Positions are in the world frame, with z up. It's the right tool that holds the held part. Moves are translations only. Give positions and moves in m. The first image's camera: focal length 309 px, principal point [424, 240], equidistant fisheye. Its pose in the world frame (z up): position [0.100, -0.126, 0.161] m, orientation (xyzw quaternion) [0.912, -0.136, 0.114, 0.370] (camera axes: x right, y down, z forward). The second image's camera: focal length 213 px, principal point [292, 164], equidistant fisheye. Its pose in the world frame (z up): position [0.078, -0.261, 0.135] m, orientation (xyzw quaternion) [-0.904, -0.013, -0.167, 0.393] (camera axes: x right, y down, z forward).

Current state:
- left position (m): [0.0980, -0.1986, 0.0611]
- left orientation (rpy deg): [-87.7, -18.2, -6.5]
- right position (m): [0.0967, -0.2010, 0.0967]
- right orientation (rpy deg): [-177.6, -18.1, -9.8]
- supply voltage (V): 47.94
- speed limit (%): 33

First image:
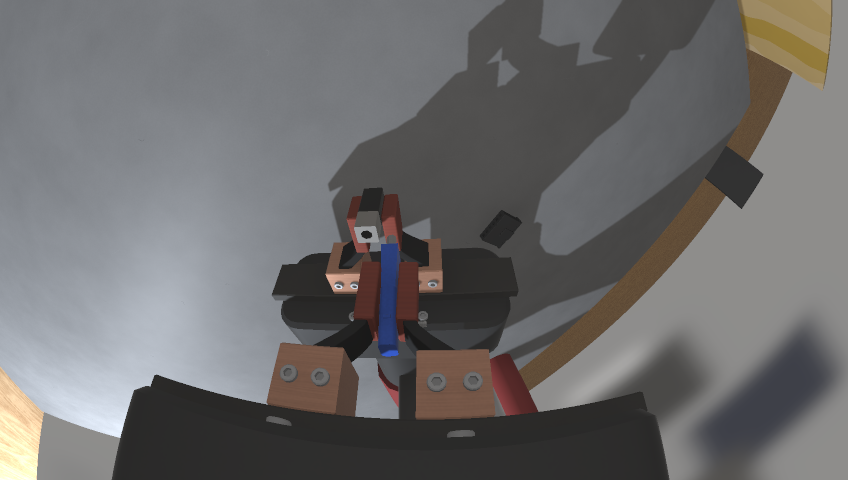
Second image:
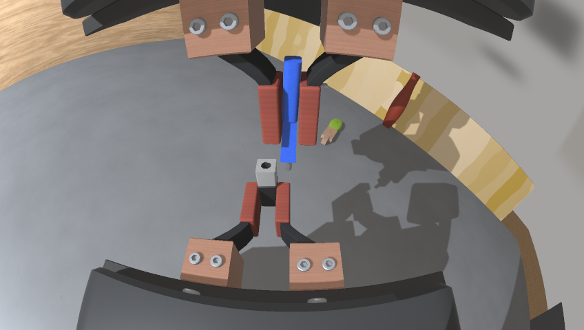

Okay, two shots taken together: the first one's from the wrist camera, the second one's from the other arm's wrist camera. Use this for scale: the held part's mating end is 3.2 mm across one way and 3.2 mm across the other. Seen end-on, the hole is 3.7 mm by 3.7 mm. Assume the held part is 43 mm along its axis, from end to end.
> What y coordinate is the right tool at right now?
-0.2010 m
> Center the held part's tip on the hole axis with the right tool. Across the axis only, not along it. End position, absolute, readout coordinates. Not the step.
[0.0886, -0.1982, 0.0940]
